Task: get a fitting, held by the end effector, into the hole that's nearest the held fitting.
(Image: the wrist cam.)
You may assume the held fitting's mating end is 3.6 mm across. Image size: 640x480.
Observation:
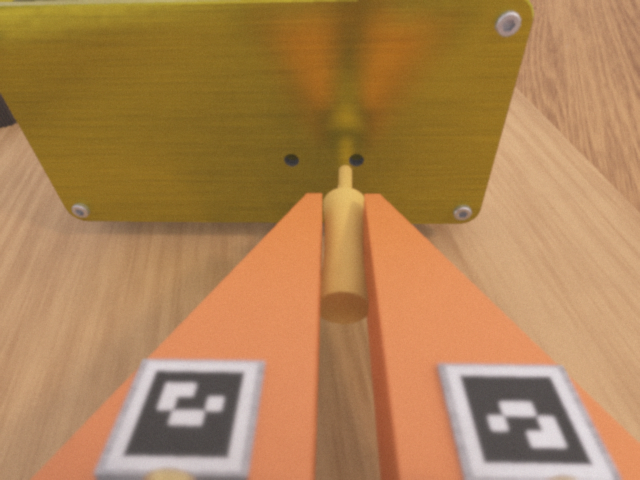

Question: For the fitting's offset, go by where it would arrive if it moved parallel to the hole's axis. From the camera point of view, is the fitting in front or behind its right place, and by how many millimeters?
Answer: Behind, 3.3 mm
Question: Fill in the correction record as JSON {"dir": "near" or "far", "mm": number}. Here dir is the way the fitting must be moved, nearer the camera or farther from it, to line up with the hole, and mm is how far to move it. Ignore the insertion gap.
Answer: {"dir": "near", "mm": 3.3}
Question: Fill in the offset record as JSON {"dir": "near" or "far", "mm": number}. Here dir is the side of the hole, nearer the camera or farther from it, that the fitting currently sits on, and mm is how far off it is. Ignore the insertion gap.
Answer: {"dir": "far", "mm": 3.3}
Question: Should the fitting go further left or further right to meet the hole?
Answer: right
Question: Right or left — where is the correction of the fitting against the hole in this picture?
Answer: Right
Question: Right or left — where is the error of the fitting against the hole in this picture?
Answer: Left
